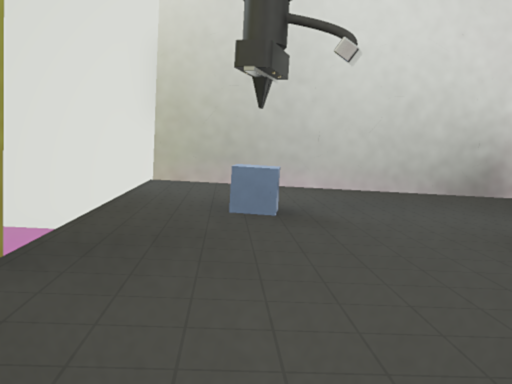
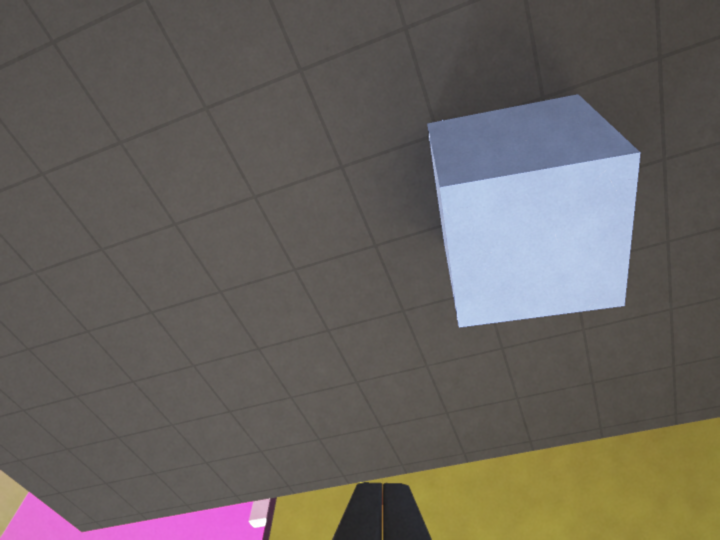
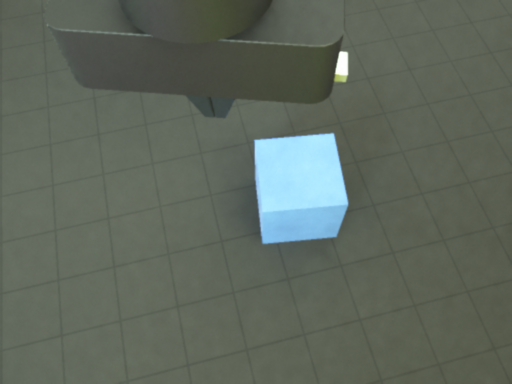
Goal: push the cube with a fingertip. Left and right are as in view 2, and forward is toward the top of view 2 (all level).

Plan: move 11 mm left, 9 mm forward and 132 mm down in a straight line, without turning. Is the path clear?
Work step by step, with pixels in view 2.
Path of the gripper's tip: (382, 486) to (359, 195)
Height above the table: 141 mm to 8 mm
After 124 mm, the body of the gripper hits the cube at (448, 248).
Answer: No
